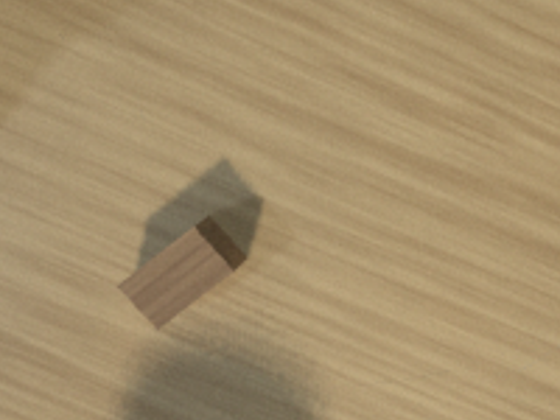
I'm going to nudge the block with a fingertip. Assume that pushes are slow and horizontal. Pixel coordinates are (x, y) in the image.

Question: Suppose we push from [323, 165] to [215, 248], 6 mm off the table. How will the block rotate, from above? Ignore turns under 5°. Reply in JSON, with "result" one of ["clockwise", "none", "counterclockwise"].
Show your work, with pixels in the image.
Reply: In the image, it goes mostly left.
The center of mass is at [183, 272].
The push's line passes through the center of mass.
Pushing left, through the center of mass, slides it with almost no turn.
Answer: {"result": "none"}
